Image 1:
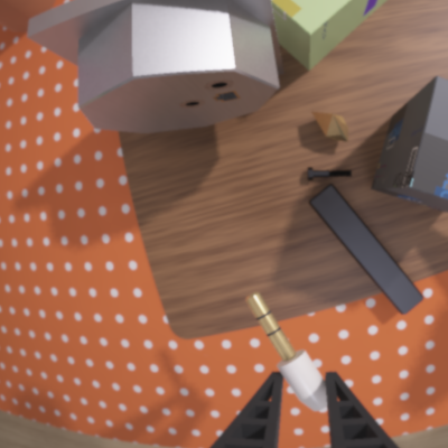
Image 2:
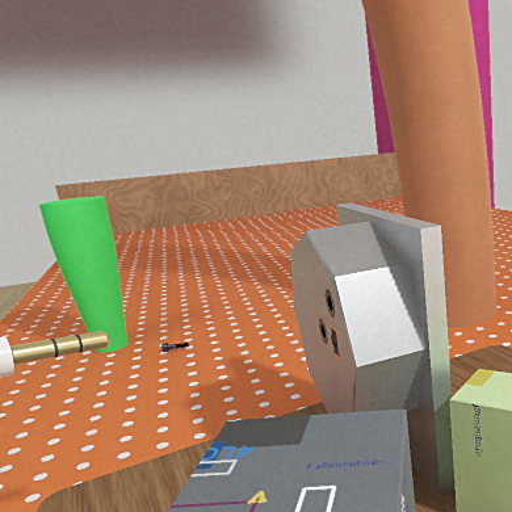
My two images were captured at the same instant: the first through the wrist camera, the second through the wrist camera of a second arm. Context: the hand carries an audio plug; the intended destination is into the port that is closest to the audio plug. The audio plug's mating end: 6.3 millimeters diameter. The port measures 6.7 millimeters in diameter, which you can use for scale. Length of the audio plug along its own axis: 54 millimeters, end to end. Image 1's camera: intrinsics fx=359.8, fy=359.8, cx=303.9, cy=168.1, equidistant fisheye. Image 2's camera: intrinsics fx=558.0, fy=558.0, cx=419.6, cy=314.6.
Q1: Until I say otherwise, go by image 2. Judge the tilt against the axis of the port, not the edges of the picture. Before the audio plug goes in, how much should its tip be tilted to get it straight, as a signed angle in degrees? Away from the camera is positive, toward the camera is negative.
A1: -22°

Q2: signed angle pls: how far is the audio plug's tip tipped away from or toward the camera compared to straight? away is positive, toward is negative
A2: +22°

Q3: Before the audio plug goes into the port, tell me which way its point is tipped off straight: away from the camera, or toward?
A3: Away

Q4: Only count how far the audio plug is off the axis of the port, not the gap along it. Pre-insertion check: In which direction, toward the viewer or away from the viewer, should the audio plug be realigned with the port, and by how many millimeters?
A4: Away from the viewer, 1 mm

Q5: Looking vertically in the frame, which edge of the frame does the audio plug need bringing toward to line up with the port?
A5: The bottom edge
